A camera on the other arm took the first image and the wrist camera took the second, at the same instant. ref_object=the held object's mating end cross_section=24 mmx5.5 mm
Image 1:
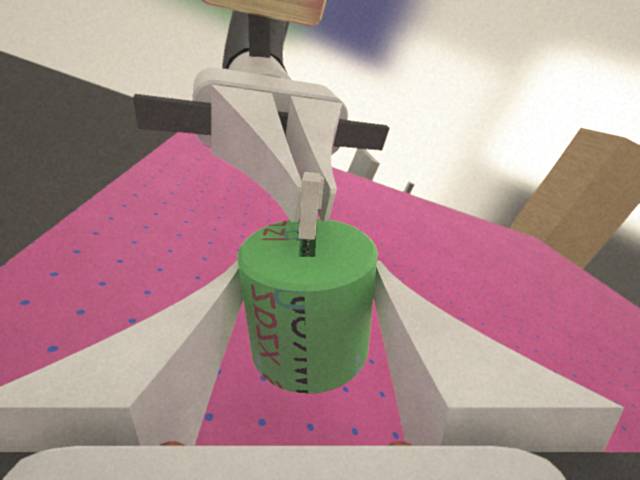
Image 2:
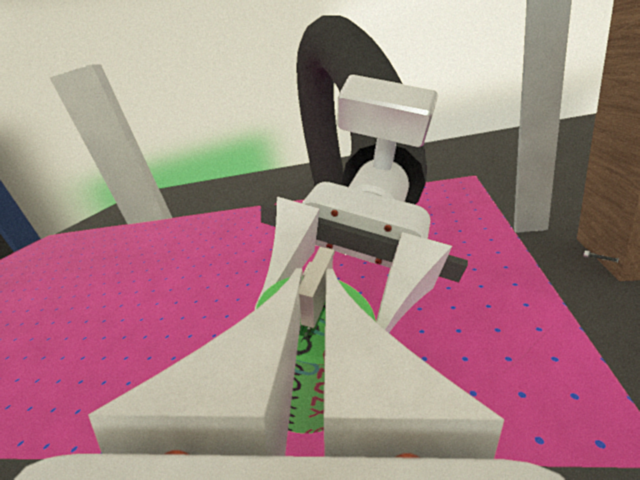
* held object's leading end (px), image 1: (307, 229)
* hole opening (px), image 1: (308, 240)
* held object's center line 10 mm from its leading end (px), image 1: (309, 202)
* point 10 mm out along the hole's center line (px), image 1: (307, 216)
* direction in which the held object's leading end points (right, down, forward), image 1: [-0.10, 0.95, 0.30]
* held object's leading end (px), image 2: (317, 303)
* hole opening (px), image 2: (314, 315)
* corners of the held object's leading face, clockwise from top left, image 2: (320, 281), (332, 284), (313, 328), (300, 324)
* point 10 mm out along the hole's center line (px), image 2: (317, 297)
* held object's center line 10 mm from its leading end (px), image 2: (317, 286)
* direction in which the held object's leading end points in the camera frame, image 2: [0.01, 0.77, 0.64]
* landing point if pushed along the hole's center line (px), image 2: (315, 312)
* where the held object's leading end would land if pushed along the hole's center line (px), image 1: (307, 242)
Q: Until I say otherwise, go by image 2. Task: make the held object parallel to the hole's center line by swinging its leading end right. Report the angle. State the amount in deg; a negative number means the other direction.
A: -8
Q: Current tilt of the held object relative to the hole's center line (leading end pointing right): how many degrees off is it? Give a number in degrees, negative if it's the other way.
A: 8
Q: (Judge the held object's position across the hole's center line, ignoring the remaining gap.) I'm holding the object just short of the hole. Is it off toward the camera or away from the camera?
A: It's off away from the camera.
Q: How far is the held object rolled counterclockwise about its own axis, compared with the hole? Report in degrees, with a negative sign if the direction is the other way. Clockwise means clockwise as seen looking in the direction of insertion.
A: 1
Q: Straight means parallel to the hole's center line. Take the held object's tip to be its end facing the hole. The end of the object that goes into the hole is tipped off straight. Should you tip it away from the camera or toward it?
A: toward
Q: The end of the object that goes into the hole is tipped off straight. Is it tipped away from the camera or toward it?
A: away
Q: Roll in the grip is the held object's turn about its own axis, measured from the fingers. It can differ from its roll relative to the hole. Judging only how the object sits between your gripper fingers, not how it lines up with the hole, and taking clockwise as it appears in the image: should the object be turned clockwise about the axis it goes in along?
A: No
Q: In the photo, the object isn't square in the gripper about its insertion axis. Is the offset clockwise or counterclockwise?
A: Clockwise
